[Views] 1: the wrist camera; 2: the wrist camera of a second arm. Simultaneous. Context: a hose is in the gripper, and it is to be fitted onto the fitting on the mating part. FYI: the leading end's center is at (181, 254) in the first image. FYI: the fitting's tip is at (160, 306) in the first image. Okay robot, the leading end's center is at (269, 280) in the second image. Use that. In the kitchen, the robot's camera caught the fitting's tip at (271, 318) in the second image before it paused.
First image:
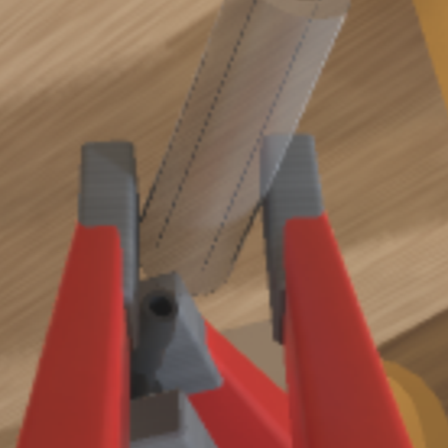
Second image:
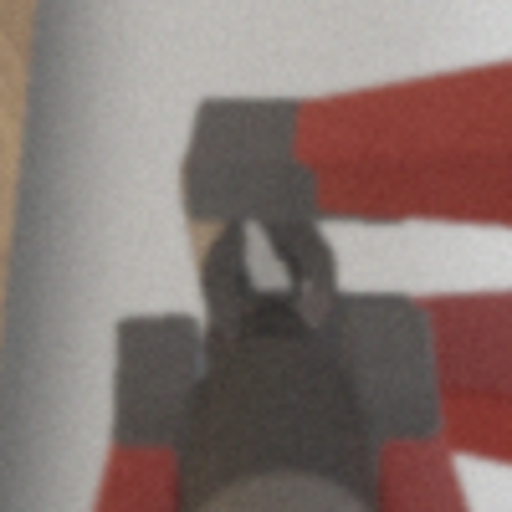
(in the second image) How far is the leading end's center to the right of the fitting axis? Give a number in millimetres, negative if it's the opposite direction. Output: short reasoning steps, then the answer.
Leading end at (269, 280), fitting at (271, 318)
Gap along the axis ≈ 8.8 mm
Pushed straight on, it lands at (271, 318)
Its miss has a component of 0.5 px to the left
Scale that way ≈ 13.6 px/mm
Offset = 0.5 / 13.6 = 0.0 mm
Answer: 0.0

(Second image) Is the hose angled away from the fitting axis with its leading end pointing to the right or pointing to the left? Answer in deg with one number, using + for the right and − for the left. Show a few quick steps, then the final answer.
Leading end at (269, 280)
10 mm back along its center line: (257, 247)
If it were straight, that would be at (267, 241)
The difference has a component of 10.1 px to the left
At about 11.89 px/mm, that's 10.1 / 11.89 = 0.8 mm
Its tail end leans asin(0.8 / 10) = 5° that way, so its leading end points to the right
Answer: 5

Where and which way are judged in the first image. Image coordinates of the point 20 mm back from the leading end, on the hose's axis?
(239, 113)

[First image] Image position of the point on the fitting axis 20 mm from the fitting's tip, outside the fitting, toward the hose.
(208, 184)

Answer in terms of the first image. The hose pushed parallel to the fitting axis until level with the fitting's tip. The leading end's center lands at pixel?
(161, 305)
